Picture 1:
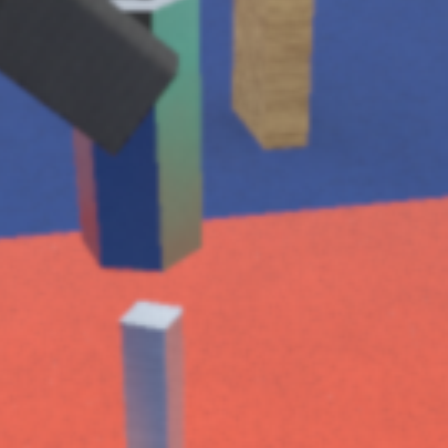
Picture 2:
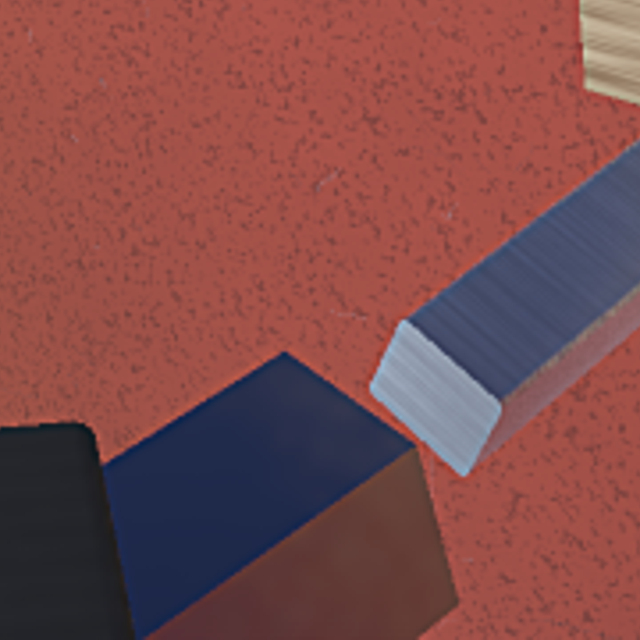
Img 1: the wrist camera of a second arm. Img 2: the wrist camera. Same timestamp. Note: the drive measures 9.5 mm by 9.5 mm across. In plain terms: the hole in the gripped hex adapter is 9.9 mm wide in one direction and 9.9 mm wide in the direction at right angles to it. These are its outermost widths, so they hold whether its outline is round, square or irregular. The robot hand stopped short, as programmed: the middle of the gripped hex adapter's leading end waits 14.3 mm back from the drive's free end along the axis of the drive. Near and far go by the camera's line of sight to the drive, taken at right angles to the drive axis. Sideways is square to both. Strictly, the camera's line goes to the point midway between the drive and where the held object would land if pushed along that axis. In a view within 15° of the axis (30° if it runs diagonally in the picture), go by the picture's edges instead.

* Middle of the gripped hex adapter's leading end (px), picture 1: (141, 245)
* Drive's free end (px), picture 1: (151, 314)
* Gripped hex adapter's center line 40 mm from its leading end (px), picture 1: (130, 24)
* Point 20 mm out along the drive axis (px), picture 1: (148, 214)
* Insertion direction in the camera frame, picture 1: [0.01, 0.82, 0.58]
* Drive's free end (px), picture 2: (433, 398)
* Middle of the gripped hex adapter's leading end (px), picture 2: (328, 499)
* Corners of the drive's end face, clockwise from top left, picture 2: (402, 316), (504, 406), (464, 479), (367, 390)
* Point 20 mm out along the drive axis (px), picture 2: (261, 537)
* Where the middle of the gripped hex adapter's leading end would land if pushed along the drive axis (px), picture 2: (449, 400)
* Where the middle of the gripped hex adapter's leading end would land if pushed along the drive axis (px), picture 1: (144, 316)

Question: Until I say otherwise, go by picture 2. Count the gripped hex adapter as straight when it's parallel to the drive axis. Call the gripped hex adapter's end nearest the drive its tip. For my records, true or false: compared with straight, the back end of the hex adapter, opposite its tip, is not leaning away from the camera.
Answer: True

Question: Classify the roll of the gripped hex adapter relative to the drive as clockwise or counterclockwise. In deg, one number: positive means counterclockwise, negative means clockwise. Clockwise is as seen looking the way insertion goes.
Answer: 12.0

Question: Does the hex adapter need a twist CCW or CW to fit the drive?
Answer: It needs a 12.0° twist CW.

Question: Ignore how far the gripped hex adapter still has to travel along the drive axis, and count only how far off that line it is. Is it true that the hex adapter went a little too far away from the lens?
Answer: No

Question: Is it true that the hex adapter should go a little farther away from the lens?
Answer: Yes

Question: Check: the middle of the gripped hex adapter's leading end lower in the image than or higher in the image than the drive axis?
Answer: Lower

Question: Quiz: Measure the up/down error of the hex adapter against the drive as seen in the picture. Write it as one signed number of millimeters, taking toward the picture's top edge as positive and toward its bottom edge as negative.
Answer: -1 mm

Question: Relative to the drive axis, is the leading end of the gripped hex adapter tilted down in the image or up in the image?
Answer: Down

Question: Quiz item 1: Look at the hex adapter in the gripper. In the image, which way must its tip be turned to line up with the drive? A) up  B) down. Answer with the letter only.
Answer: A
